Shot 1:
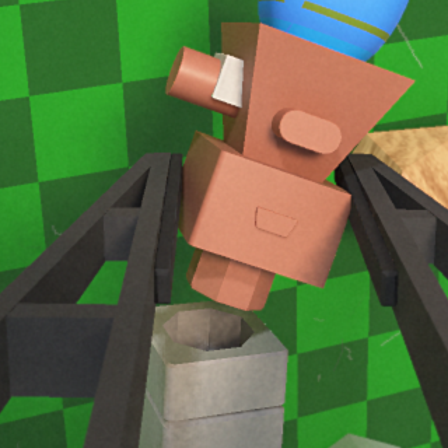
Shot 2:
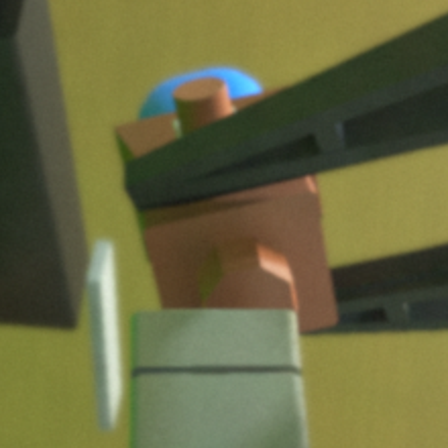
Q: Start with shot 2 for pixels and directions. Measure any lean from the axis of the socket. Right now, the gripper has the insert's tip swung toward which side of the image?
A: Right
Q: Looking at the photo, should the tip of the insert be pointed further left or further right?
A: It should be pointed further left.
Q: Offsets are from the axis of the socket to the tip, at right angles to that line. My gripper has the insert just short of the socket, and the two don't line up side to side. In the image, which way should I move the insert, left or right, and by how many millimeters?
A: Left, 5 mm
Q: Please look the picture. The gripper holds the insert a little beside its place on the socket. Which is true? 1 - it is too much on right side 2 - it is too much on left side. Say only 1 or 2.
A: 1
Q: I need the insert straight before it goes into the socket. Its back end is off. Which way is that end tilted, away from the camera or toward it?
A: Away from the camera.
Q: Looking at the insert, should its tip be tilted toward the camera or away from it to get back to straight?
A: away
